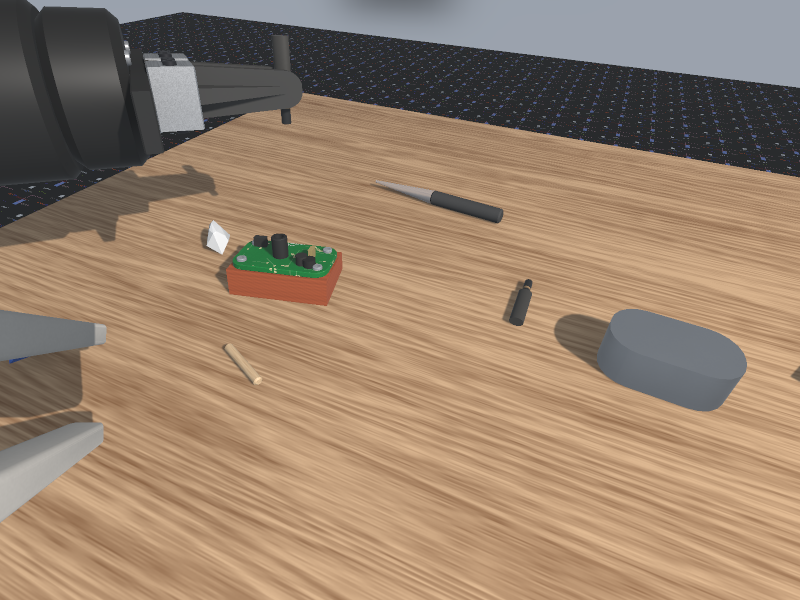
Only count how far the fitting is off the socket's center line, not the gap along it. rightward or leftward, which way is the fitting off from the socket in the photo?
rightward

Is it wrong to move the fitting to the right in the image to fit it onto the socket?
Yes

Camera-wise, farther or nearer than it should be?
Farther

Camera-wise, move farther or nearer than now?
Nearer

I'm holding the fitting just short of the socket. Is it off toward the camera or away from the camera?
It's off away from the camera.
